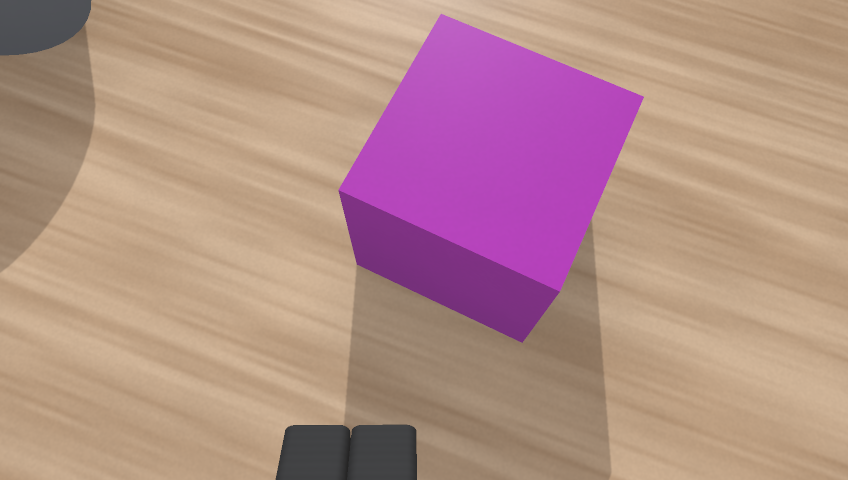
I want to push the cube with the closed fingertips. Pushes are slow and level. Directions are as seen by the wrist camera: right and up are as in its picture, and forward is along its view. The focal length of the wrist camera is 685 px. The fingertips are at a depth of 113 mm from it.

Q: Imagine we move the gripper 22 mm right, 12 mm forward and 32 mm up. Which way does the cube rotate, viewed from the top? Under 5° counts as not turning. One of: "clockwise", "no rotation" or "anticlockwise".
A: anticlockwise
